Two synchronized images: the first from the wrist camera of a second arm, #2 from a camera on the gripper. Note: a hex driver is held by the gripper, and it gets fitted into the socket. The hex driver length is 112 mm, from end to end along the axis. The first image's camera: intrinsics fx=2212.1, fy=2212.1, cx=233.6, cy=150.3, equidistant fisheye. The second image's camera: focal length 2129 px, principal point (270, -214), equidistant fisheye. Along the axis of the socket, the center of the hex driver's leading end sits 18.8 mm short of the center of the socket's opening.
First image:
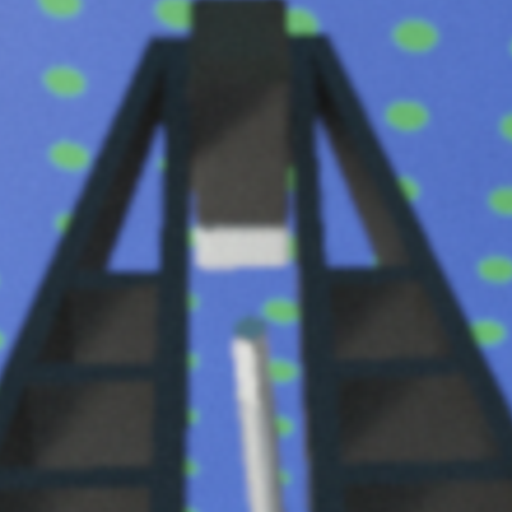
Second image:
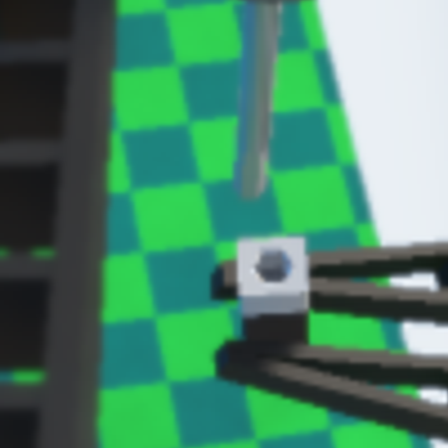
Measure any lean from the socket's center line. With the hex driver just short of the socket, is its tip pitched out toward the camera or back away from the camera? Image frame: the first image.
Back away from the camera
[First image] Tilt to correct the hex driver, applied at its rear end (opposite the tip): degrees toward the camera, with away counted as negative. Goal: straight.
-4°
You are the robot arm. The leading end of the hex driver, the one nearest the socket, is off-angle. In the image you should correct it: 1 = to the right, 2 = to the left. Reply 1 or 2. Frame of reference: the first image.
1
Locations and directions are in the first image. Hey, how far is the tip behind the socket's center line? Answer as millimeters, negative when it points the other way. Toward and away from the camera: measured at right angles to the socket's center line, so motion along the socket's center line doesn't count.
+1.8
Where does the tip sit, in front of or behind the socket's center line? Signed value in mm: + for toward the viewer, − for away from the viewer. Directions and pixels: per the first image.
-1.8
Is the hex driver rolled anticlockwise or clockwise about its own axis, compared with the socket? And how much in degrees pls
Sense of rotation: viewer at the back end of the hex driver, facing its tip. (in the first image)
Unclear from this view: somewhere between 17° clockwise and 13° anticlockwise. A closer look or another angle would help.
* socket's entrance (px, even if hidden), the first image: (242, 224)
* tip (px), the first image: (250, 328)
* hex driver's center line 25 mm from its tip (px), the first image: (264, 478)
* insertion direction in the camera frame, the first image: [-0.01, -0.56, -0.83]
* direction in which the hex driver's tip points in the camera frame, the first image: [-0.06, -0.61, -0.79]
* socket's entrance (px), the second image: (272, 266)
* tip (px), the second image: (248, 186)
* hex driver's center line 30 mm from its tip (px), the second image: (260, 33)
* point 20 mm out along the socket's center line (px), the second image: (267, 175)
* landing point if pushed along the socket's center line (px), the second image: (254, 271)
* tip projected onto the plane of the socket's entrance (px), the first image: (248, 203)
